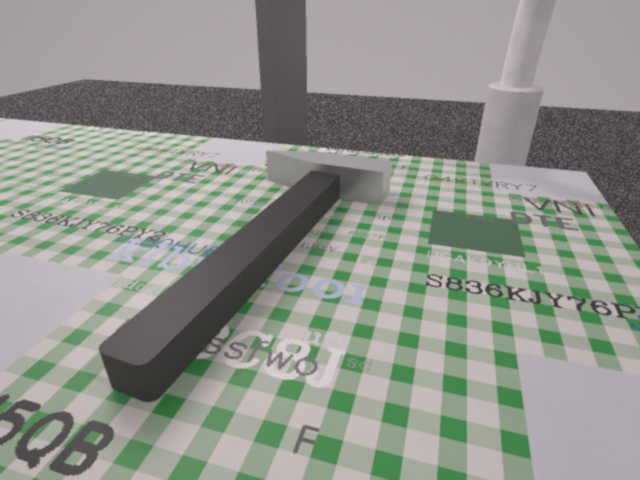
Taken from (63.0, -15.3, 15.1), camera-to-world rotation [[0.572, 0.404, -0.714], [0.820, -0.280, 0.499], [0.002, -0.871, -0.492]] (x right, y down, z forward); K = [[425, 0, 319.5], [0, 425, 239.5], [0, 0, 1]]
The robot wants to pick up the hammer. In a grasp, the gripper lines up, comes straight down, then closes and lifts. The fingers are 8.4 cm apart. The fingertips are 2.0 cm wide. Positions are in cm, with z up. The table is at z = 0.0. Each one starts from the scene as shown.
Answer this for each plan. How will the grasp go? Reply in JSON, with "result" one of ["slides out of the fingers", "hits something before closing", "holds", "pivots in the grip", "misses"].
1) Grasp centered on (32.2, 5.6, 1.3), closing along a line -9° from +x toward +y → {"result": "hits something before closing"}
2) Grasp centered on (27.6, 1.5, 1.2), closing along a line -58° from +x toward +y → {"result": "misses"}
